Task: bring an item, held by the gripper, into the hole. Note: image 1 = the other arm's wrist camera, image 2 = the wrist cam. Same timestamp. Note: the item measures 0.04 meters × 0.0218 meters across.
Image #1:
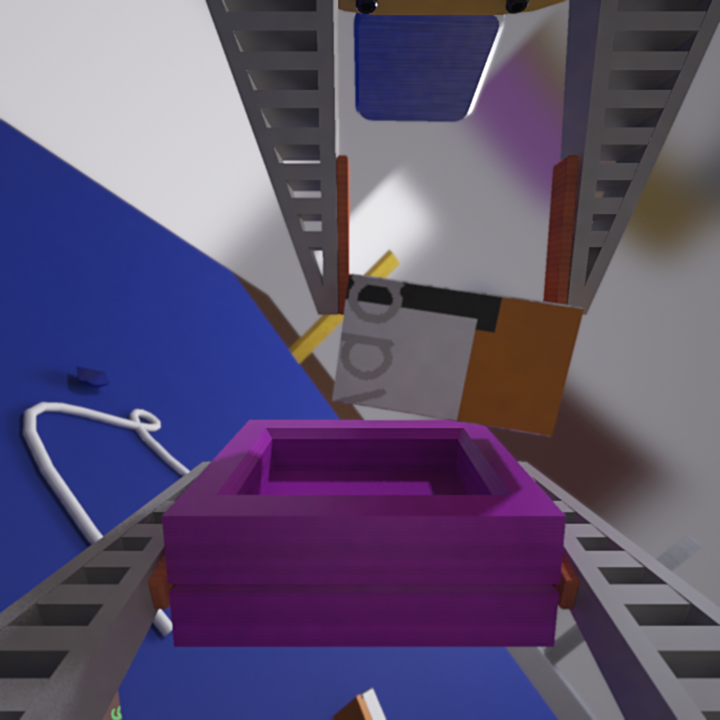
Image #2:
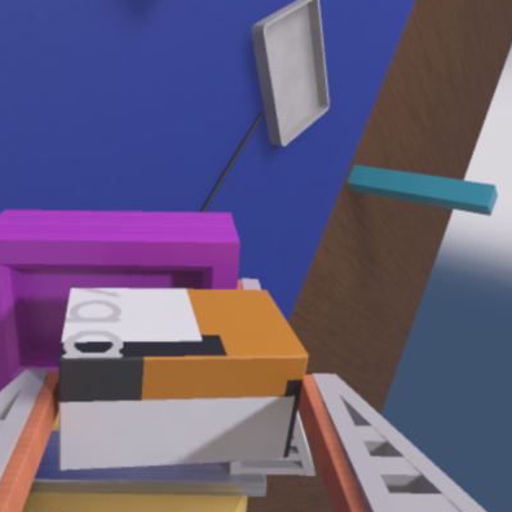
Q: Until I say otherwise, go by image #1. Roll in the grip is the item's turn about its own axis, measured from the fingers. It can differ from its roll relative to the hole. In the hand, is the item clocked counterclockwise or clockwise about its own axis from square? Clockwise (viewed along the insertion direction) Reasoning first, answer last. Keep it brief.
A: Across its leading end, its midline runs from (340, 385) to (529, 416)
Square in the fingers, that would run from (339, 387) to (526, 414)
So it's rolled about 4° clockwise
=> clockwise

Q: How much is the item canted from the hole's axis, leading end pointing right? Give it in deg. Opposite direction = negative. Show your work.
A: Leading end at (433, 400)
20 mm back along its center line: (451, 306)
If it were straight, that would be at (436, 305)
The difference has a component of 14.8 px right
At about 5.04 px/mm, that's 14.8 / 5.04 = 2.9 mm
Its back end leans asin(2.9 / 20) = 8° that way, so its leading end points left
=> -8

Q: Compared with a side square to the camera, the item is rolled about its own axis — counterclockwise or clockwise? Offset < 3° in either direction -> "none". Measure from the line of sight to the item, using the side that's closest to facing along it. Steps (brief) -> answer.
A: Across its leading end, its midline runs from (340, 385) to (529, 416)
Square to the camera, that would run from (343, 382) to (533, 421)
So it's rolled about 9° counterclockwise
=> counterclockwise

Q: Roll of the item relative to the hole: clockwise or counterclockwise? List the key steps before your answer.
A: Across its leading end, its midline runs from (340, 385) to (529, 416)
Matched to the hole, that would run from (339, 387) to (526, 414)
So it's rolled about 4° clockwise
=> clockwise

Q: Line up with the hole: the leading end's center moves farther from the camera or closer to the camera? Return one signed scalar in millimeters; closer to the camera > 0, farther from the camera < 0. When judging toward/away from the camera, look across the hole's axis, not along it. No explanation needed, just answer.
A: 5.2

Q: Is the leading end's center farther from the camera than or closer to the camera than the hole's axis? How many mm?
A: 5.2 mm farther
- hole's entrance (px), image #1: (364, 454)
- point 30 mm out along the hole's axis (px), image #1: (364, 307)
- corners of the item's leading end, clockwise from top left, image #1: (346, 373), (512, 400), (551, 437), (331, 401)
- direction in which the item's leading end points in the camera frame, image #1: [-0.15, 0.97, 0.18]
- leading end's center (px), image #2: (167, 334)
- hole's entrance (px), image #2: (107, 324)
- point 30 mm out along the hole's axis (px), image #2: (79, 413)
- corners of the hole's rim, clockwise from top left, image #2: (6, 271), (203, 274), (201, 374), (17, 371)
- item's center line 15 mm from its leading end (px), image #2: (176, 380)
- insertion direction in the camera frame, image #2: [0.01, -0.30, 0.95]
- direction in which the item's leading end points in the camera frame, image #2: [-0.13, -0.32, 0.94]
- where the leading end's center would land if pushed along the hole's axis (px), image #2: (169, 311)
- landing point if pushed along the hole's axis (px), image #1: (432, 447)
